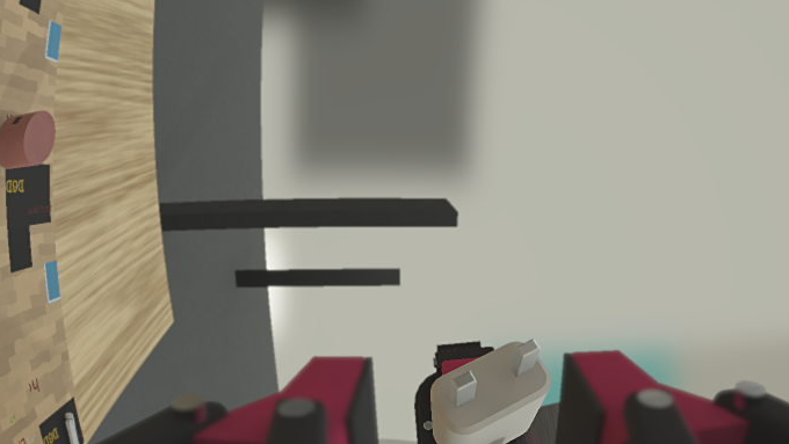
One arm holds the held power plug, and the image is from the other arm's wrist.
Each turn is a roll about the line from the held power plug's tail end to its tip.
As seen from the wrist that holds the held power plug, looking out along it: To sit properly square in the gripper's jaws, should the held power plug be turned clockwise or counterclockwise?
Counterclockwise
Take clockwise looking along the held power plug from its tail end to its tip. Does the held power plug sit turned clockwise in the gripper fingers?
Yes
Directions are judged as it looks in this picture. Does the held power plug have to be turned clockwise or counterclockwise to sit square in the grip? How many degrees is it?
22.2° clockwise
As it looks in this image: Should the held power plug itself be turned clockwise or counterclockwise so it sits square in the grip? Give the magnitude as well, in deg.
22.2° clockwise
